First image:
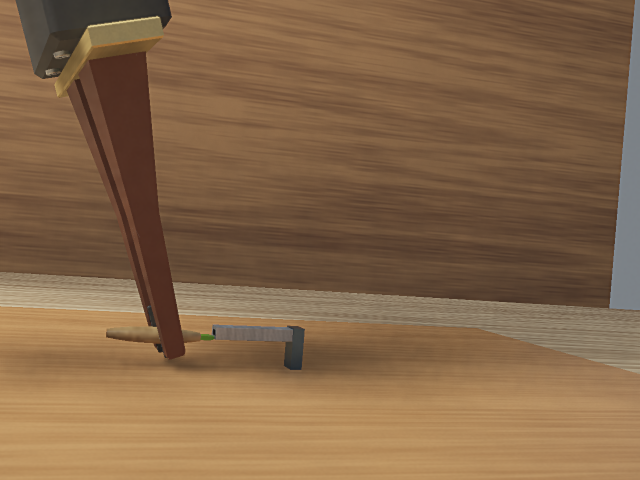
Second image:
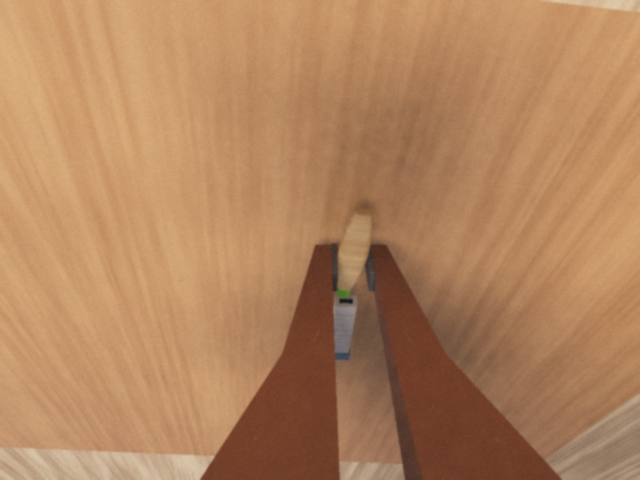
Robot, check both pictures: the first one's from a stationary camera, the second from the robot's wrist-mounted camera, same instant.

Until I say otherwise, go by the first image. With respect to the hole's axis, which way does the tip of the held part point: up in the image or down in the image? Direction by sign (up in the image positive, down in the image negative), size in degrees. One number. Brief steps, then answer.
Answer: Tip at [213, 337]
30 mm back along its center line: [129, 333]
If it were straight, that would be at [129, 335]
The difference has a component of 1.1 px up in the image
At about 2.87 px/mm, that's 1.1 / 2.87 = 0.4 mm
Its tail end leans asin(0.4 / 30) = 1° that way, so its tip points down in the image
=> -1
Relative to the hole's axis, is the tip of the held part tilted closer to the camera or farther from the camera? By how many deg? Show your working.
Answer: If it were straight, the held part would be seen about 77° from end-on
It's seen about 81° from end-on
Its tail end leans 81 - 77 = 4° farther from the camera, so its tip points closer to the camera
=> 4 degrees closer
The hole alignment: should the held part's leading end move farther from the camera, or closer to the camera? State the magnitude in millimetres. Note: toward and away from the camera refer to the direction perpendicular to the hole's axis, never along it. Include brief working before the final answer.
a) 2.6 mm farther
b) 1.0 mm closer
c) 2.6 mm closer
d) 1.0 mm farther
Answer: The first image: tip at [213, 337], hole at [214, 332]
The second image: tip at [342, 296], hole at [345, 301]
Let g be the gap along the axis, d the offset away from the first image's camera, and s the offset downward in the first image
s ≈ 2.0 mm
In the first image it looks 0.0 mm out along the axis: 0.97 g + 0.23 d = 0.0
In the second image it looks -1.5 mm across the axis (right is positive): 0.96 d - 0.29 s = -1.5
Solving: g = 0.2 mm, d = -1.0 mm
=> d
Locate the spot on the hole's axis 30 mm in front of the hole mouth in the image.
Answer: [130, 329]
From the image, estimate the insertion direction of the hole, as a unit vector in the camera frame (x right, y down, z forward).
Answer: [0.93, 0.07, 0.35]
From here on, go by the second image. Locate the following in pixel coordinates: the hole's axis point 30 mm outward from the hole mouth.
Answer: [355, 236]
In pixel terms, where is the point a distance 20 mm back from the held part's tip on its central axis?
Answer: [352, 255]
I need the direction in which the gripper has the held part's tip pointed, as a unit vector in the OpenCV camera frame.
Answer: [-0.12, 0.69, 0.71]
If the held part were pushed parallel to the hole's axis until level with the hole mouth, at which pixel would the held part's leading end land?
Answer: [342, 296]
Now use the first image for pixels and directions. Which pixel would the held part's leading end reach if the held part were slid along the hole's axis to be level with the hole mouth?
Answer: [214, 337]
